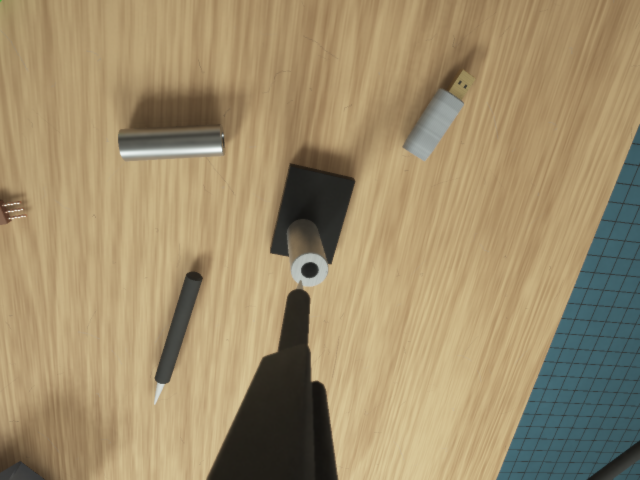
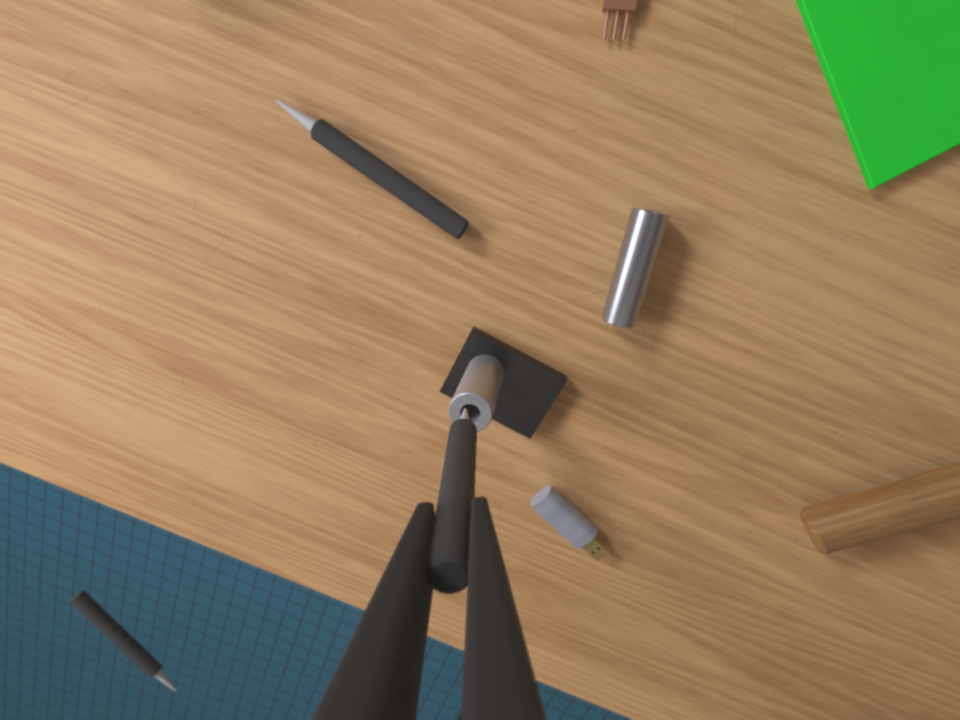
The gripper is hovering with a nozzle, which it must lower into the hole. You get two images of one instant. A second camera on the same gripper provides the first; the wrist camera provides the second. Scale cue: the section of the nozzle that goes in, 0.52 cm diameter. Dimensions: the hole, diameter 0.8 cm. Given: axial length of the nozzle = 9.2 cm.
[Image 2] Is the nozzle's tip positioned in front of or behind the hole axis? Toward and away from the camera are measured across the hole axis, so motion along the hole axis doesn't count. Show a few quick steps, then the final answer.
Image 2: leading end at (465, 409), hole at (470, 413)
Image 1: leading end at (300, 281), hole at (309, 270)
Let g be the gap along the axis, d the offset away from image 2's camera, and s the offset to the right in image 2
s ≈ -2.1 mm
In image 2 it looks -0.6 mm out along the axis: 0.46 g + 0.89 d + 0.01 s = -0.6
In image 1 it looks -4.8 mm across the axis (right is positive): 0.96 d + 0.29 s = -4.8
Solving: g = 7.2 mm, d = -4.4 mm
Answer: In front

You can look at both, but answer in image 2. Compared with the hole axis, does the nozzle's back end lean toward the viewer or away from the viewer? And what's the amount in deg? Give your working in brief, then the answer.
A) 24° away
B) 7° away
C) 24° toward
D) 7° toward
Leading end at (465, 409)
50 mm back along its center line: (458, 475)
If it were straight, that would be at (434, 487)
The difference has a component of 18.8 px toward the viewer
At about 3.07 px/mm, that's 18.8 / 3.07 = 6.1 mm
Its back end leans asin(6.1 / 50) = 7° that way, so its leading end points away from the viewer
Answer: D
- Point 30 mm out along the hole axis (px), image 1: (316, 305)
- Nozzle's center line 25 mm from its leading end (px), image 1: (297, 305)
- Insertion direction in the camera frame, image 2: [0.14, -0.35, 0.93]
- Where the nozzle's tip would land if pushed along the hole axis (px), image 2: (468, 401)
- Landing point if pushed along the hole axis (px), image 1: (299, 273)

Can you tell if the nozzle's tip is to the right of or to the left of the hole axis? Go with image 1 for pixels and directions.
Left

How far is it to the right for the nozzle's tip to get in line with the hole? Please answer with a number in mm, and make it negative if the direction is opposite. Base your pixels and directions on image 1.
+4.8

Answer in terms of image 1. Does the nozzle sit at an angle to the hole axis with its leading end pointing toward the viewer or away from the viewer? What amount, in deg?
Away, 7°

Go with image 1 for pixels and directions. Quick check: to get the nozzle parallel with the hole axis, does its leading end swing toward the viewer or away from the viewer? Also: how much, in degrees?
Toward, 7°
